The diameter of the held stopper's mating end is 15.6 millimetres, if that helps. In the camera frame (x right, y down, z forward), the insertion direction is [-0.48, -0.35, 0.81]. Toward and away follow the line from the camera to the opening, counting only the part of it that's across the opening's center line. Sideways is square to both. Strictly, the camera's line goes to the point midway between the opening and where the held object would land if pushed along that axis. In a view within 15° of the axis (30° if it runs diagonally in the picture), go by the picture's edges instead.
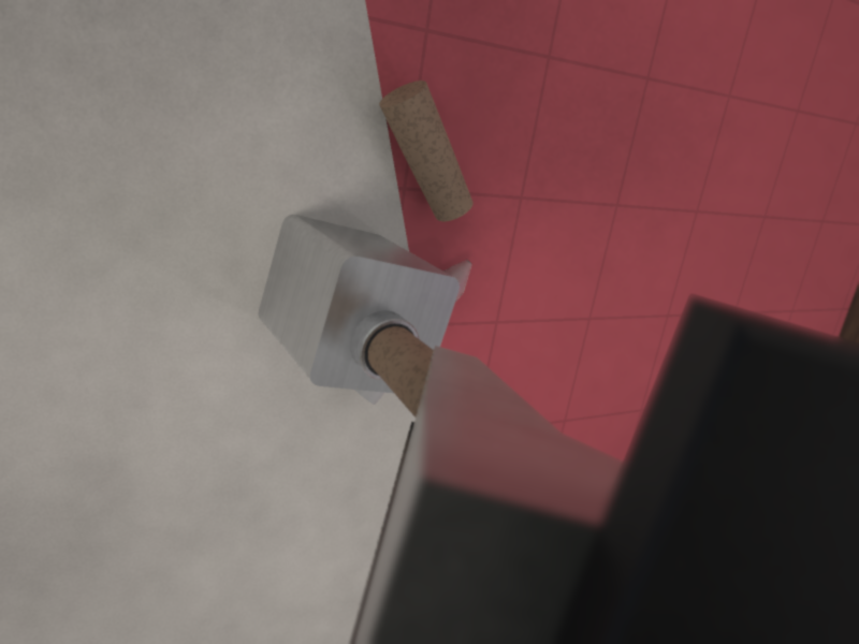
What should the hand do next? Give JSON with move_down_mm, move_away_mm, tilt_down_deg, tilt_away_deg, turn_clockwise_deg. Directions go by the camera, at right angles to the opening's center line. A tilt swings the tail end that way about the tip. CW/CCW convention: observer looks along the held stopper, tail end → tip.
{"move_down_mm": 0.1, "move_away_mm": -0.1, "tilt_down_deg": -1, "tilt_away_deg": 2, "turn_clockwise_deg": 0}
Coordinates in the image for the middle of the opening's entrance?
(390, 350)
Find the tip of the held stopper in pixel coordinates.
(391, 350)
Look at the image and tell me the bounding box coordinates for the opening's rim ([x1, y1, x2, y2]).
[364, 323, 416, 376]
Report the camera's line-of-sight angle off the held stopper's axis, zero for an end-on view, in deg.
34
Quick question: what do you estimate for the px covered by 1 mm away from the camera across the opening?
2.9
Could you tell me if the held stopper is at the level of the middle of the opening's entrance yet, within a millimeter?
yes
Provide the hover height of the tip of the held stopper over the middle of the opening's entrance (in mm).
0.4
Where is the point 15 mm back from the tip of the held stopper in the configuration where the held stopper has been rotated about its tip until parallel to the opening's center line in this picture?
(417, 373)
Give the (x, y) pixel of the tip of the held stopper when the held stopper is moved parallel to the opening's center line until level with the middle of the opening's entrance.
(391, 350)
